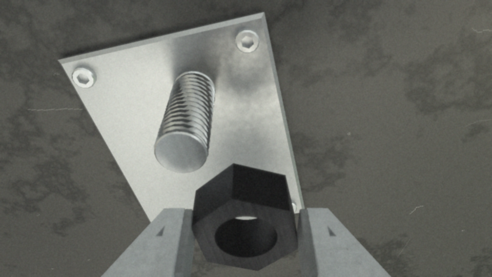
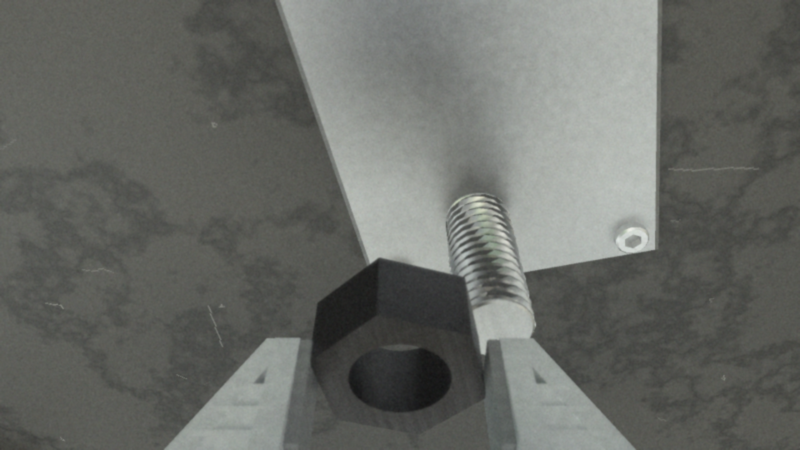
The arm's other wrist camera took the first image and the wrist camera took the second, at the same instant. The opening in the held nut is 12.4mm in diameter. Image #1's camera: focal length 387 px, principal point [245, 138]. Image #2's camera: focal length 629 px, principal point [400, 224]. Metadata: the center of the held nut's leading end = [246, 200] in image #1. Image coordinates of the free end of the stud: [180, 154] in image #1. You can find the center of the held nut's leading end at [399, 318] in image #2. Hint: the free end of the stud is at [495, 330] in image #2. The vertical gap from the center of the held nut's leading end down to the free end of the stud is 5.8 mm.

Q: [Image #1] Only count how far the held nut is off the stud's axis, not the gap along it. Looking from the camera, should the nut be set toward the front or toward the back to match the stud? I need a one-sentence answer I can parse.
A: It should be set toward the front.
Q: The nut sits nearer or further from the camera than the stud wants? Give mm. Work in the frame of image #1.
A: Further, 6.4 mm.
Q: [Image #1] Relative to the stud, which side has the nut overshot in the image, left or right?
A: Right
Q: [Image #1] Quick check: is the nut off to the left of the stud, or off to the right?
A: It's off to the right.
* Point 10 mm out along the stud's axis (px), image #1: [173, 186]
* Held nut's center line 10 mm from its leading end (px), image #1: [246, 237]
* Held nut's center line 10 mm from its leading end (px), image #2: [399, 378]
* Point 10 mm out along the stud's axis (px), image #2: [504, 384]
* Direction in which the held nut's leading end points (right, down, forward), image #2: [0.00, -0.60, 0.80]
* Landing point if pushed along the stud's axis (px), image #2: [399, 289]
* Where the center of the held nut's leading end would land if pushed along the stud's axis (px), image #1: [246, 181]
